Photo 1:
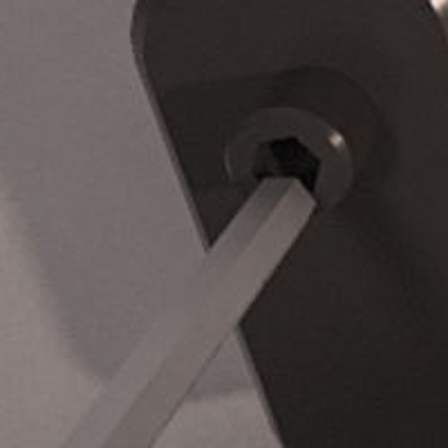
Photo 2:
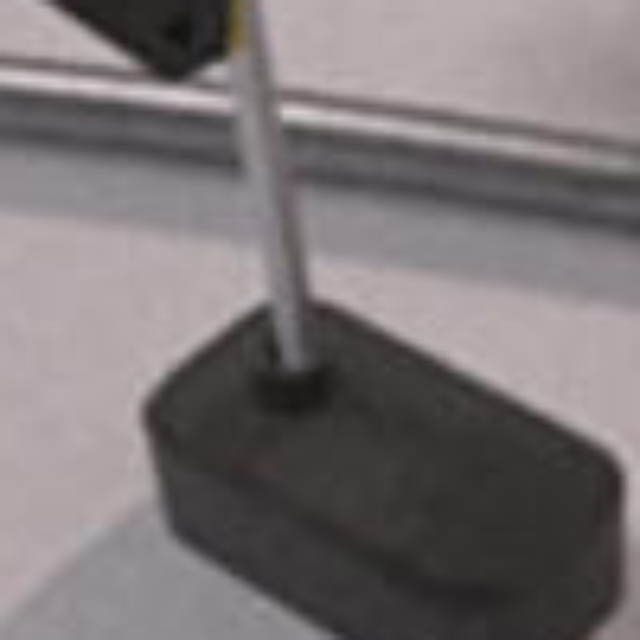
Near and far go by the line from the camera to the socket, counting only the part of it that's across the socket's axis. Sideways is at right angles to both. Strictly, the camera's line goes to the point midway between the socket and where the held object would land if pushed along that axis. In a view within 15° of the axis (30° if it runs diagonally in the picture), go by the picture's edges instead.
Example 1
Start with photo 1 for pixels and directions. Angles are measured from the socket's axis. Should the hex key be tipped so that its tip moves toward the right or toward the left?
Its tip should move toward the left.
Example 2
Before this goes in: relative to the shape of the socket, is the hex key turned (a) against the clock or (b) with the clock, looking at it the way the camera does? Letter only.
b
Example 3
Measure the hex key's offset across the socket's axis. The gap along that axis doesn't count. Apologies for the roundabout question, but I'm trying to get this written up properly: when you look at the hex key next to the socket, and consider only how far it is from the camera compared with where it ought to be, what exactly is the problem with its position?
It's too far from the camera
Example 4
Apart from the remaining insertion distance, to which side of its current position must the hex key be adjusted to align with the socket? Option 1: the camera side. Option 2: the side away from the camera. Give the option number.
1
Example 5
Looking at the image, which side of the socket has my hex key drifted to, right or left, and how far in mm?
Right, 1 mm
